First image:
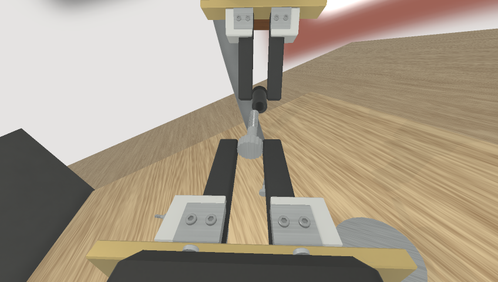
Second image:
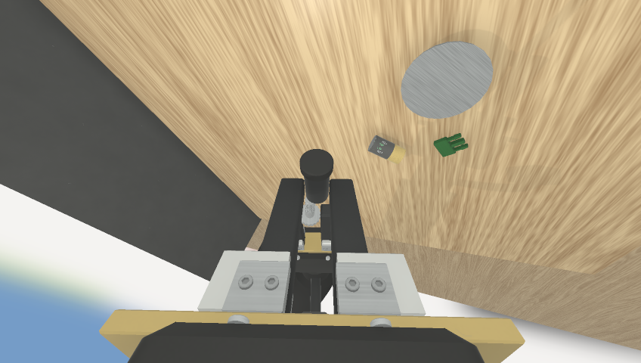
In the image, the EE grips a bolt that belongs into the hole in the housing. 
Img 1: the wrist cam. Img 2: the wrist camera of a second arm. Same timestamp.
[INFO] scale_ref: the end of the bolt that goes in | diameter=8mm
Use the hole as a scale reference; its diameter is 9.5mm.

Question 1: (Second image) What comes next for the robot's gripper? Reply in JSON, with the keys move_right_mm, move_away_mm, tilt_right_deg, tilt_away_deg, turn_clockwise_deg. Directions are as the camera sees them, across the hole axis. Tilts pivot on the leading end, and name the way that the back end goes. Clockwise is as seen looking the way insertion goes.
{"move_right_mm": 4.7, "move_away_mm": -1.7, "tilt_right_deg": 2, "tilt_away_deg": -10, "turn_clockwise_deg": 0}
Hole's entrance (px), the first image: [259, 106]
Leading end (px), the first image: [254, 113]
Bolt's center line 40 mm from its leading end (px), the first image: [250, 145]
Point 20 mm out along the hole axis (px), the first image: [259, 116]
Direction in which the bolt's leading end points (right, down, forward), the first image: [0.10, -0.71, 0.70]
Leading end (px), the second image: [310, 199]
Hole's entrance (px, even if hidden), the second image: [317, 193]
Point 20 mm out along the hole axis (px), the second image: [317, 206]
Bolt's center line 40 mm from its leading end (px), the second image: [309, 214]
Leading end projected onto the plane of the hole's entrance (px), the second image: [309, 191]
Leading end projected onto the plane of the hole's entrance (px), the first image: [254, 107]
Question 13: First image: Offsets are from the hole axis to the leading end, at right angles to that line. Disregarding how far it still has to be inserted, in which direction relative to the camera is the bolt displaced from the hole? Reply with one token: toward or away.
away
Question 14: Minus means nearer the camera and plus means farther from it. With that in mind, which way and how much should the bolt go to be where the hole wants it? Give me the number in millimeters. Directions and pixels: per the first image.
-1.3 mm
